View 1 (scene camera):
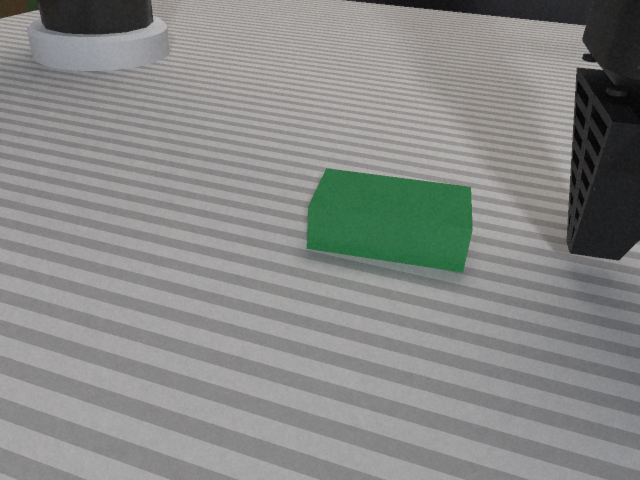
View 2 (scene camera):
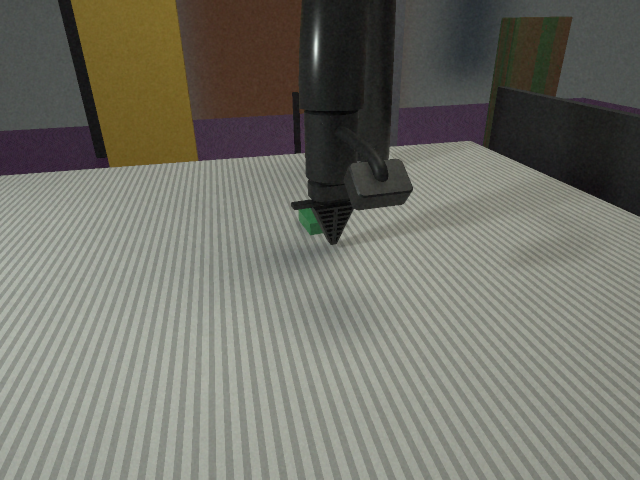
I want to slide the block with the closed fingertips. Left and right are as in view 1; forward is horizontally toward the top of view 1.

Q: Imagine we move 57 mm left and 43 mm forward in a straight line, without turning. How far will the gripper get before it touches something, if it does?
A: About 36 mm
